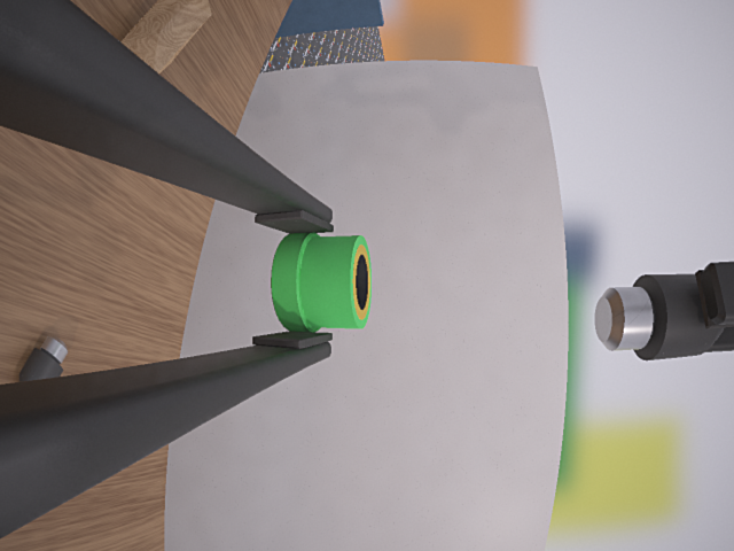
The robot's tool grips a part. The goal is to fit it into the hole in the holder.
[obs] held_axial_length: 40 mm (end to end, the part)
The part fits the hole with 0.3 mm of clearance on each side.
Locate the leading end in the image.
[602, 319]
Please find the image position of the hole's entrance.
[362, 282]
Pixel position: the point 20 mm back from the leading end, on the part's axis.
[661, 316]
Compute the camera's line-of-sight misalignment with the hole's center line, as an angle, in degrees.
77
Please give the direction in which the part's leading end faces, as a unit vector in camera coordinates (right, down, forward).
[-0.98, 0.01, 0.20]
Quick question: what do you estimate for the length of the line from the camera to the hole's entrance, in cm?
11.8 cm
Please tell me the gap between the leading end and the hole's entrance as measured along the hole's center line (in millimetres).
69.5
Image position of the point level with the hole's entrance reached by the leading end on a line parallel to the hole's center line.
[347, 320]
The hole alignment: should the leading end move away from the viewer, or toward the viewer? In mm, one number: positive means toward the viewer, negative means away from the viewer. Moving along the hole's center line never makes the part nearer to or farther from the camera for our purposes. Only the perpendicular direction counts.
-16.8
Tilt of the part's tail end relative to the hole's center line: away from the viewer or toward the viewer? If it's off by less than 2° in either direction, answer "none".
none
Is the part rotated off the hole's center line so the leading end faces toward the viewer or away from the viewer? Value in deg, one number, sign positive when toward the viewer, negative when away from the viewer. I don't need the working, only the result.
1
